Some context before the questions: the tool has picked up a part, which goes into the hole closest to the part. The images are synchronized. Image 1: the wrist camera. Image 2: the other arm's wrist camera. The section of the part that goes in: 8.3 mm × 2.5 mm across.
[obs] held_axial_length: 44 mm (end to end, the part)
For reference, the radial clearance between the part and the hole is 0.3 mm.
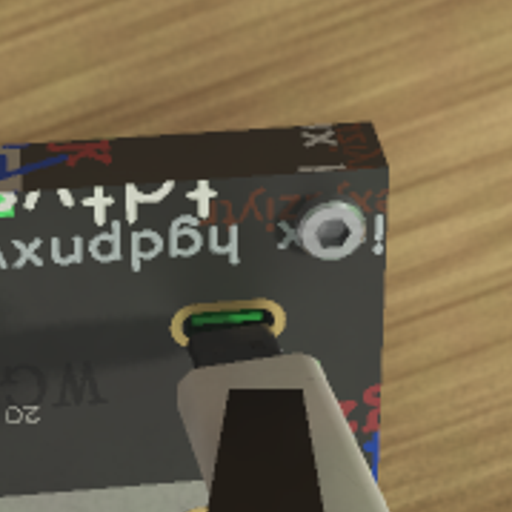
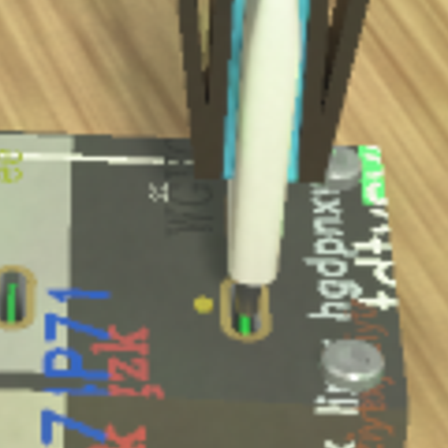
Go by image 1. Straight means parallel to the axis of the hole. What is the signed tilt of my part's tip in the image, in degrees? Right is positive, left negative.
-7°
